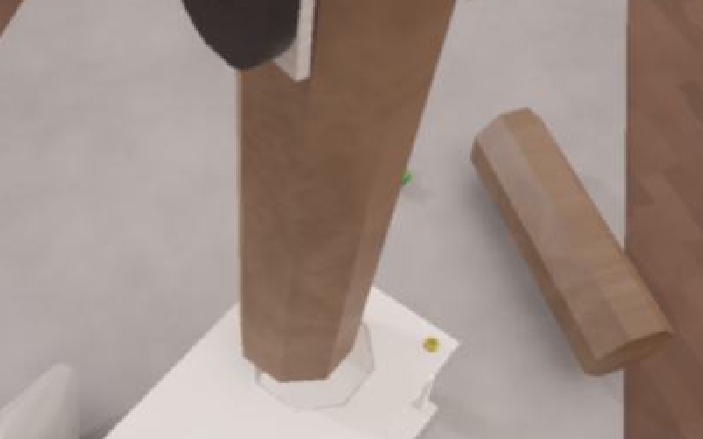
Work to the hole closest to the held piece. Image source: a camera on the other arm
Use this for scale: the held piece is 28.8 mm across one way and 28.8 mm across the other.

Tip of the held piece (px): (296, 333)
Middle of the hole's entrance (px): (313, 353)
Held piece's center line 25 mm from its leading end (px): (304, 275)
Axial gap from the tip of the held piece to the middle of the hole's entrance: 5.3 mm
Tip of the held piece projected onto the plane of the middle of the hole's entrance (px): (298, 342)

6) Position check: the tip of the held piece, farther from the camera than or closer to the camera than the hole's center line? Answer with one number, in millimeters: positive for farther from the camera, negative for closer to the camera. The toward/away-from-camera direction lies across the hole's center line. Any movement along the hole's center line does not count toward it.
4.1

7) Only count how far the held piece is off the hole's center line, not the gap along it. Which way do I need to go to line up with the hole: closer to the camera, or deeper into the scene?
Closer to the camera.

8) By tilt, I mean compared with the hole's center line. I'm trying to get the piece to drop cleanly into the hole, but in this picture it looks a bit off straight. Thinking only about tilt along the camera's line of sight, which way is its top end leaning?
Away from the camera

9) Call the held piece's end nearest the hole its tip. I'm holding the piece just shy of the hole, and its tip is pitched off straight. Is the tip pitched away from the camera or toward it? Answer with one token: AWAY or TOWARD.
TOWARD

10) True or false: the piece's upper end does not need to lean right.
true
